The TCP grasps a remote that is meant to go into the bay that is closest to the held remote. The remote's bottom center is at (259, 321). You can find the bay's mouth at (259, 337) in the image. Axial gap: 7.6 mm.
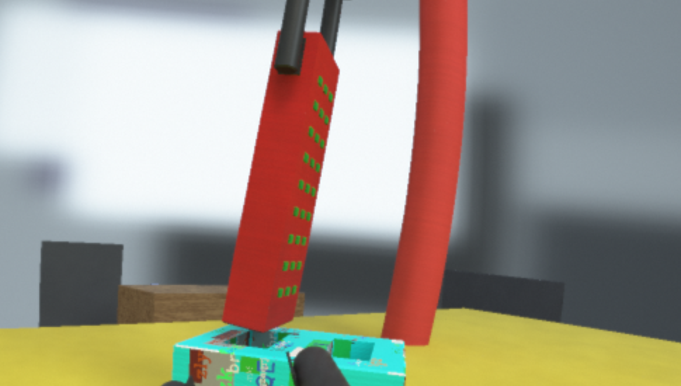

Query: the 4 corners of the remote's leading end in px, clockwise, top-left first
(223, 322), (257, 312), (291, 321), (262, 333)
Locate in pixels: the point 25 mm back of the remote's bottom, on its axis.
(270, 269)
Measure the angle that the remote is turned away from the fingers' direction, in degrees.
3
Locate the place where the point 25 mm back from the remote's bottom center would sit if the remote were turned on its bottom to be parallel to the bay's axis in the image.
(263, 268)
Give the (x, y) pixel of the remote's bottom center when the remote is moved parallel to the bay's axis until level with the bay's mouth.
(258, 337)
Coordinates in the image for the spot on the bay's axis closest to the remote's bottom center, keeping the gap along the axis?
(260, 322)
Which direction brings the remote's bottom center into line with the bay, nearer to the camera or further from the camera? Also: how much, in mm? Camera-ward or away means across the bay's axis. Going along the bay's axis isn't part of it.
Can't tell exactly from this view: probably between 6 mm nearer and 10 mm further. A closer look or another angle would help.
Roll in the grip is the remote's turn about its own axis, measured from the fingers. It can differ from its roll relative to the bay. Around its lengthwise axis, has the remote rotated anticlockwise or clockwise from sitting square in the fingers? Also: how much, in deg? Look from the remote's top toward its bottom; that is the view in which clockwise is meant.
0°
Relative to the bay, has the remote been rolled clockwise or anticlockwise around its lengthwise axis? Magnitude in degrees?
3° clockwise
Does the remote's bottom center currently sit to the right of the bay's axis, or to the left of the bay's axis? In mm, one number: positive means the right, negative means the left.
0
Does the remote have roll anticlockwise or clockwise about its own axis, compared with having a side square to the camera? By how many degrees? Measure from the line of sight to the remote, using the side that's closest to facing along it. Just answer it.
18° clockwise
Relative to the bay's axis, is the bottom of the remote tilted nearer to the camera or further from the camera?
Further
